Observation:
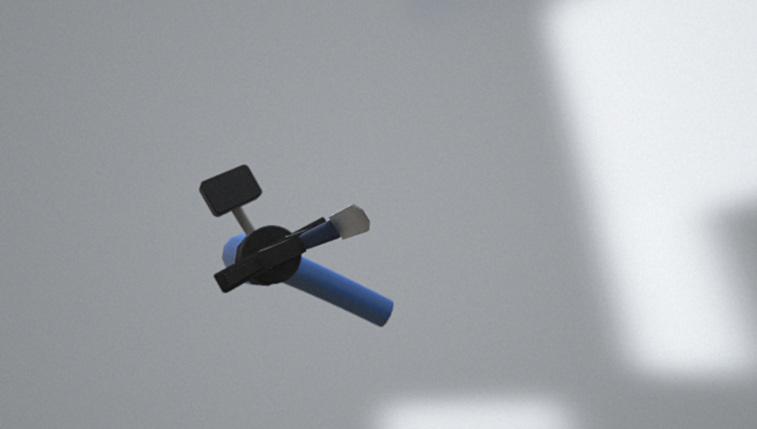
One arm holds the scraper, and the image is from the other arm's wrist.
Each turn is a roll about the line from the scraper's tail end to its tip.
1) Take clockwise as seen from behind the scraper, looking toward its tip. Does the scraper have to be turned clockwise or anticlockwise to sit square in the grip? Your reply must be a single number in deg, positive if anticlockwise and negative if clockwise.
4
